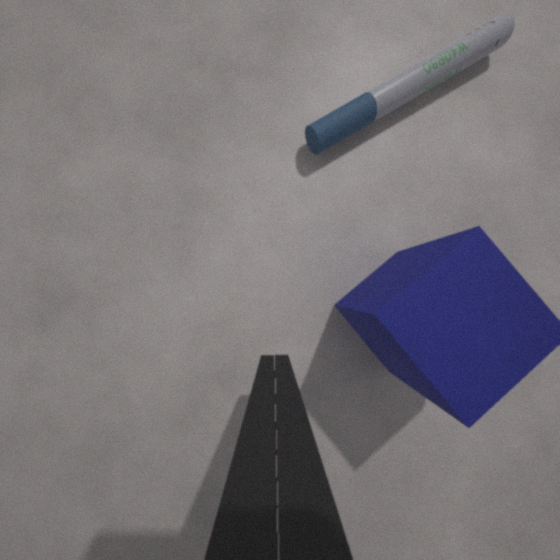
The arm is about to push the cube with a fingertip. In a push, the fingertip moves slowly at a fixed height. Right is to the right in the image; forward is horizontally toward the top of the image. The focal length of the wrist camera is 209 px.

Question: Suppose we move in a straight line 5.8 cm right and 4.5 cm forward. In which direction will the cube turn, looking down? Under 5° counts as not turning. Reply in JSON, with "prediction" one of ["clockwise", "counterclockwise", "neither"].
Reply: {"prediction": "clockwise"}
